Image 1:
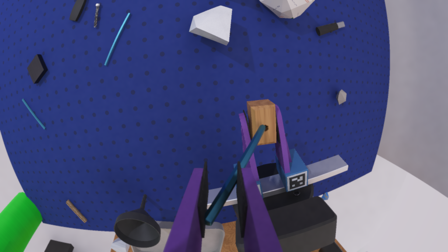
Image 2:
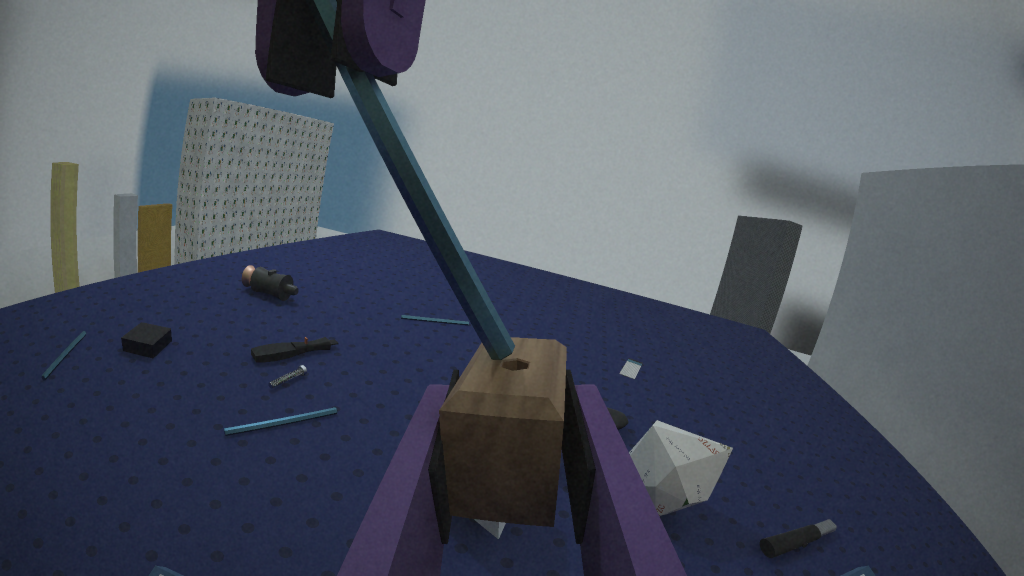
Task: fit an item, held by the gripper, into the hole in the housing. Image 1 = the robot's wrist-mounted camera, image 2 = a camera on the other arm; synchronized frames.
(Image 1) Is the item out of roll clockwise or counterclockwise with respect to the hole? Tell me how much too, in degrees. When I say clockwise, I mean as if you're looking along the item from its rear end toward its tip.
clockwise, 7 degrees

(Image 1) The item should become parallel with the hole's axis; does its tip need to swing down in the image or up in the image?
down

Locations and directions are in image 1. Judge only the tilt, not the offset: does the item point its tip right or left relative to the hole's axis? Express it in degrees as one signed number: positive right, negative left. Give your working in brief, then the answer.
Tip at [262, 127]
50 mm back along its center line: [225, 192]
If it were straight, that would be at [296, 179]
The difference has a component of 65.9 px left
At about 3.04 px/mm, that's 65.9 / 3.04 = 21.7 mm
Its rear end leans asin(21.7 / 50) = 26° that way, so its tip points right
Answer: 26

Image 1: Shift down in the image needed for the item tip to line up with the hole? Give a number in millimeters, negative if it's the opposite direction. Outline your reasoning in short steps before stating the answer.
Tip at [262, 127], hole at [265, 128]
Gap along the axis ≈ 0.9 mm
Pushed straight in, it lands at [262, 126]
Its miss has a component of 1.7 px up in the image
Scale that way ≈ 1.69 px/mm
Offset = 1.7 / 1.69 = 1.0 mm
Answer: 1.0
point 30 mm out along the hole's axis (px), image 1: [281, 152]
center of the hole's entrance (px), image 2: [515, 364]
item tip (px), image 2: [504, 354]
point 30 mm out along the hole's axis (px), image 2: [519, 131]
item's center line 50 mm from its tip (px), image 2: [335, 31]
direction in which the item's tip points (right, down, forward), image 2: [0.45, 0.86, 0.23]
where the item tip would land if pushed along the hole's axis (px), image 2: [504, 360]

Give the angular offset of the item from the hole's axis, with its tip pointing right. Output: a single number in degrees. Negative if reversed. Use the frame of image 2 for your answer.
28

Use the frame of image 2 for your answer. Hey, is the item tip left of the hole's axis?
yes
